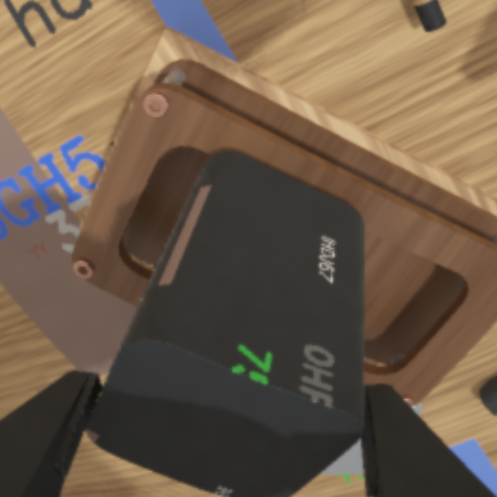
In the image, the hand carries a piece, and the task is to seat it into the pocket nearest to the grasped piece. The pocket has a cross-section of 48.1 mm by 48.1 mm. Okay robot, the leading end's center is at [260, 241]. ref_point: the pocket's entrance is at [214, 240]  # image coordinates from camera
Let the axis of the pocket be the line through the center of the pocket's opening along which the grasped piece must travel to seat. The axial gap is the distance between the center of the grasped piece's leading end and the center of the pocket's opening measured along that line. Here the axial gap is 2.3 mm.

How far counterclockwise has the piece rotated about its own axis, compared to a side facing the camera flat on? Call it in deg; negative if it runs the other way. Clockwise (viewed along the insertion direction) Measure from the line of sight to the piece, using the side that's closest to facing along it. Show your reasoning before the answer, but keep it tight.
Across its leading end, its midline runs from [184, 205] to [334, 273]
Square to the camera, that would run from [180, 220] to [341, 260]
So it's rolled about 14° clockwise
=> -14
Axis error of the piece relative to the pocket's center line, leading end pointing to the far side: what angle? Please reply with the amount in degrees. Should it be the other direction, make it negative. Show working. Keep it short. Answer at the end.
If it were straight, the piece would be seen about 35° from end-on
It's seen about 39° from end-on
Its back end leans 39 - 35 = 4° to the far side, so its leading end points to the near side
=> -4
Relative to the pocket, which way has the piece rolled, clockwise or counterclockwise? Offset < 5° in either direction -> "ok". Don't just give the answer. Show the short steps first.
Across its leading end, its midline runs from [184, 205] to [334, 273]
Matched to the pocket, that would run from [185, 203] to [332, 275]
So it's rolled about 2° counterclockwise
=> ok
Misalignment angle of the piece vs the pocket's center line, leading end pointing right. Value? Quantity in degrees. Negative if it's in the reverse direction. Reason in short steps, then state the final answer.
Leading end at [260, 241]
50 mm back along its center line: [226, 382]
If it were straight, that would be at [237, 374]
The difference has a component of 9.1 px left
At about 4.87 px/mm, that's 9.1 / 4.87 = 1.9 mm
Its back end leans asin(1.9 / 50) = 2° that way, so its leading end points right
=> 2
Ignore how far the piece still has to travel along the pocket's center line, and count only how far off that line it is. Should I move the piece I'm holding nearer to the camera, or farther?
I should move it farther.
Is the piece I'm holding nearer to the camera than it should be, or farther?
It's nearer than it should be.
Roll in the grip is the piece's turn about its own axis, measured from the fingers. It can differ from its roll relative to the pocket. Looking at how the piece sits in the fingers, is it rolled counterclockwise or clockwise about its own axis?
Clockwise
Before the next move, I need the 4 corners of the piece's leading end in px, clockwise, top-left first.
[216, 140], [375, 216], [297, 321], [158, 259]
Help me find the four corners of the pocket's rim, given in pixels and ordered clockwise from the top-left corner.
[169, 134], [331, 214], [253, 327], [110, 260]
